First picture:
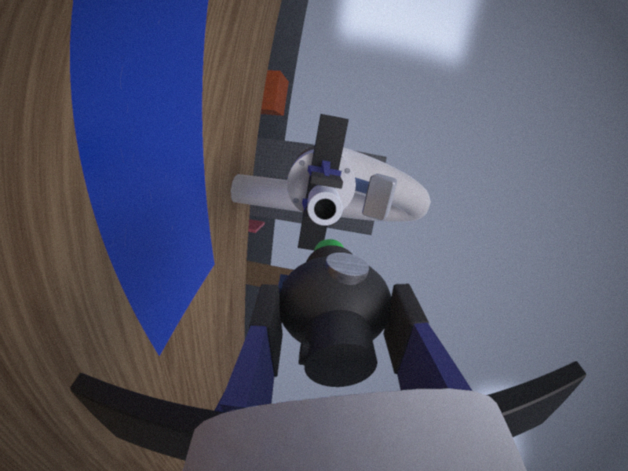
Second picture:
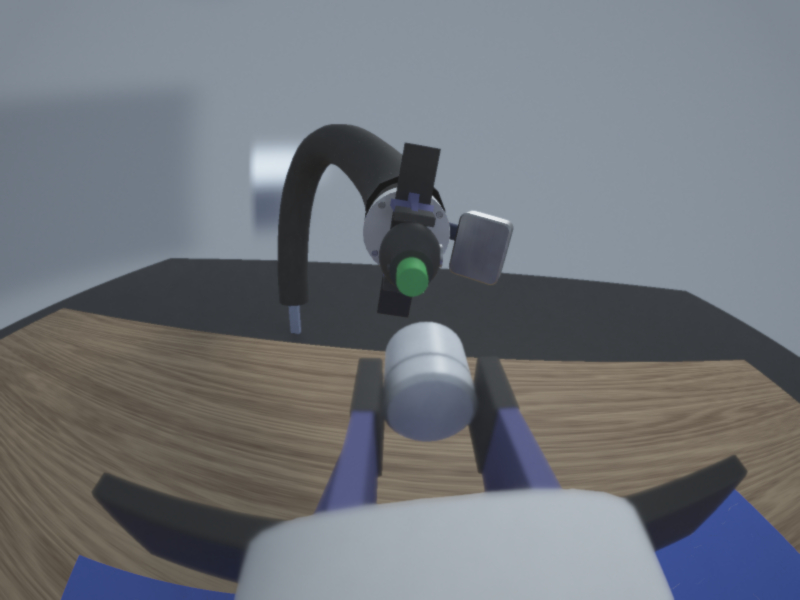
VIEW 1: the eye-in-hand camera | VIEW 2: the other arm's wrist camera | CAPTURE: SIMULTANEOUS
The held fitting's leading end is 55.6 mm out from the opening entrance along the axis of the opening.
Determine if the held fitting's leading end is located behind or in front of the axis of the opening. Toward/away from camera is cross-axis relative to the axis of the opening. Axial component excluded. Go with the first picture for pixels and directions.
Behind

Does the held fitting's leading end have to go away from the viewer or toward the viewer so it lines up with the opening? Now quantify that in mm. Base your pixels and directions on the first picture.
Toward, 2 mm

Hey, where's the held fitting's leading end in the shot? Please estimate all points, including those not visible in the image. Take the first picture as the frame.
[329, 252]

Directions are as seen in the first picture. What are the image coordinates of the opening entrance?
[325, 209]

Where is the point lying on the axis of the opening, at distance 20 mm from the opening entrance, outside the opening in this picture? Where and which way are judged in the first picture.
[326, 220]

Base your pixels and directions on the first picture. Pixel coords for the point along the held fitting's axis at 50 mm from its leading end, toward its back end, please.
[337, 333]

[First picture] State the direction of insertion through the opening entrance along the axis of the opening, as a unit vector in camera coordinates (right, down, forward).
[0.00, -0.41, 0.91]

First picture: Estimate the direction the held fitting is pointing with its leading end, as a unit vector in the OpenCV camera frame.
[0.00, -0.41, 0.91]

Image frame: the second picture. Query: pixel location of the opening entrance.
[424, 355]

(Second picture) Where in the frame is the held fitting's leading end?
[412, 282]

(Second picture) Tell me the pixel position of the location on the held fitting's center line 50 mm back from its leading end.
[409, 249]

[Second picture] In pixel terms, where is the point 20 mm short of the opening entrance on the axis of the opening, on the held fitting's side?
[420, 322]

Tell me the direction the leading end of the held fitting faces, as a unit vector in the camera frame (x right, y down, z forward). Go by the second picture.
[0.00, 0.42, -0.91]

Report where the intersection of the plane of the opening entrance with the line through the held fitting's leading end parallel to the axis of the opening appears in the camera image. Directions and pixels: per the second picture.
[418, 355]

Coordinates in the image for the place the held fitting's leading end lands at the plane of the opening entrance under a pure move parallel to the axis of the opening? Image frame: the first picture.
[324, 211]

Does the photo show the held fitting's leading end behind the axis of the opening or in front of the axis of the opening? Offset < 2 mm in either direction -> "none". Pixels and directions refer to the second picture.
none
